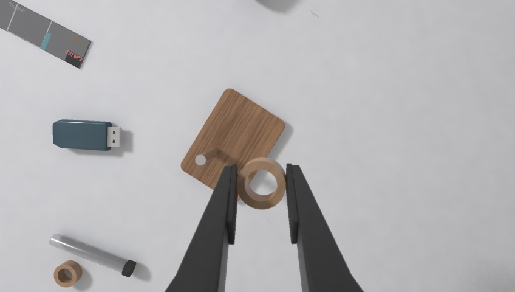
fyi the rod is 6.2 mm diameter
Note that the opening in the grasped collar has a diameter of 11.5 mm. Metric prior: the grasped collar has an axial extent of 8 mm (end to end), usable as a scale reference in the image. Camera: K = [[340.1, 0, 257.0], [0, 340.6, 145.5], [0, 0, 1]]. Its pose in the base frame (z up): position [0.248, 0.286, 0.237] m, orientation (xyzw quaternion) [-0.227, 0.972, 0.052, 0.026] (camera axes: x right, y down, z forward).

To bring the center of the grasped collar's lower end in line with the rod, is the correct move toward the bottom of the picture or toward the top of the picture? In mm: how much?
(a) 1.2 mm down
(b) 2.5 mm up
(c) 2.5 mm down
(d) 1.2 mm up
a
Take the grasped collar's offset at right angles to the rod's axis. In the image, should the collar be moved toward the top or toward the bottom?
Bottom
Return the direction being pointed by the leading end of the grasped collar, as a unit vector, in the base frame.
[-0.03, -0.07, -1.00]
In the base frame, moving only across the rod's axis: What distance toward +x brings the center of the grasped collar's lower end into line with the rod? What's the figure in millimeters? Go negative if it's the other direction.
+34.7
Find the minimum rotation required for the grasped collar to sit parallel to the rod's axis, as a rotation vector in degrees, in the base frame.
[4, -2, 0]
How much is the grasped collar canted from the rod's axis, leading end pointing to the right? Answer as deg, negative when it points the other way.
+3
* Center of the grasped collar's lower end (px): (263, 180)
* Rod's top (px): (200, 160)
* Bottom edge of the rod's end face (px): (200, 165)
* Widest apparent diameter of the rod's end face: 11 px
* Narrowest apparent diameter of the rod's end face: 11 px
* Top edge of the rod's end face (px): (200, 154)
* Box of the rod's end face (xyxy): [195, 154, 205, 165]
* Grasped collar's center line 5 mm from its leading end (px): (261, 183)
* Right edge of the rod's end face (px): (205, 160)
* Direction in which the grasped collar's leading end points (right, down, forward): [0.13, -0.14, 0.98]
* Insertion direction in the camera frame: [0.07, -0.09, 0.99]
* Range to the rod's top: 19.6 cm
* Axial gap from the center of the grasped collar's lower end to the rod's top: 63.6 mm
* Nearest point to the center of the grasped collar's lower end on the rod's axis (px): (160, 181)
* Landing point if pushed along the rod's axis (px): (269, 158)
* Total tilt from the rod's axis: 5°
